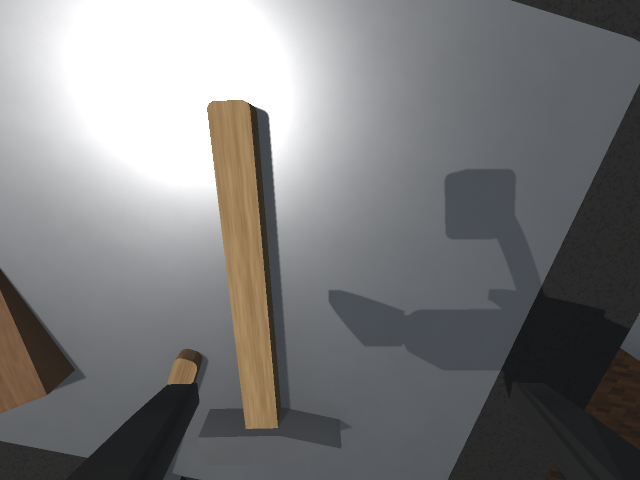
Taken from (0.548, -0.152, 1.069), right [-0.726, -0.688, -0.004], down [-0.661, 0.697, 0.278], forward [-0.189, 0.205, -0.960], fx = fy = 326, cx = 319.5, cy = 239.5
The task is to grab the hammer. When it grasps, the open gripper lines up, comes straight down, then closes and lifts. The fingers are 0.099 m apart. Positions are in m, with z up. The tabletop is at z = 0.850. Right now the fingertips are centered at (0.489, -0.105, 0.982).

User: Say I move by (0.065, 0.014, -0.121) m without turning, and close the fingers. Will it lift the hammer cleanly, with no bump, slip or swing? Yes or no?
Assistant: No

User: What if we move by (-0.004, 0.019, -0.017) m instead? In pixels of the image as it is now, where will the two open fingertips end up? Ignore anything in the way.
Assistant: (194, 395) and (453, 394)

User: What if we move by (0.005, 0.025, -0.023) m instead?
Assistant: (171, 378) and (419, 378)

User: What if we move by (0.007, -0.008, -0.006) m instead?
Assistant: (204, 351) and (507, 350)

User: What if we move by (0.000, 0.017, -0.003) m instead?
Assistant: (171, 416) and (465, 415)

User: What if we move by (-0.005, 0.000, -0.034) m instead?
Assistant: (237, 340) and (472, 339)

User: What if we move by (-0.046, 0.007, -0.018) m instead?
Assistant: (295, 436) and (542, 436)

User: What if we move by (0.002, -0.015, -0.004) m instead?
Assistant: (226, 350) and (538, 349)
